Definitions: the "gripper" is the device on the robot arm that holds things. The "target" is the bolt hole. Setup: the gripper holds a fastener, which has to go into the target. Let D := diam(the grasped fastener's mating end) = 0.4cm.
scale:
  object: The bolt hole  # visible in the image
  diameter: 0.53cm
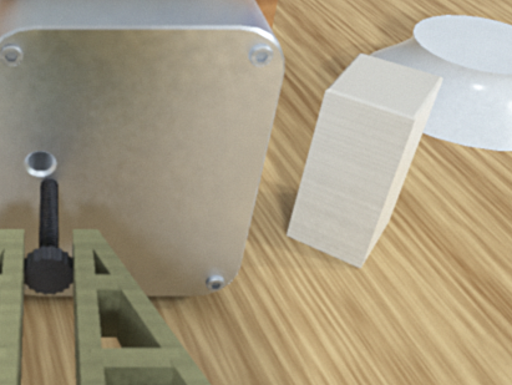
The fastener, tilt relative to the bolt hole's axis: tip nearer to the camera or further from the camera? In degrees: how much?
Nearer, 0.2°
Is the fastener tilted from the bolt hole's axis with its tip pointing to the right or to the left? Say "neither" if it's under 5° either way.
neither
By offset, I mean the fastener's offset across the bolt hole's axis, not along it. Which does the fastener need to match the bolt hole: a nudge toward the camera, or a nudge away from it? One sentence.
It needs a nudge toward the camera.
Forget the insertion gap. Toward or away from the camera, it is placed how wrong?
Too far away from the camera
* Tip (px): [49, 184]
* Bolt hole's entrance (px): [40, 163]
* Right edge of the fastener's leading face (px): [58, 184]
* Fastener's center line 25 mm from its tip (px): [48, 270]
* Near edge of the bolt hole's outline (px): [40, 153]
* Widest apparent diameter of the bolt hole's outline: 25 px
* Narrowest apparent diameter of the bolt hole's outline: 20 px
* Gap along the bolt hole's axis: 0.0002 m
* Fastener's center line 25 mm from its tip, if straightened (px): [49, 269]
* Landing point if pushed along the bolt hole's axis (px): [49, 184]
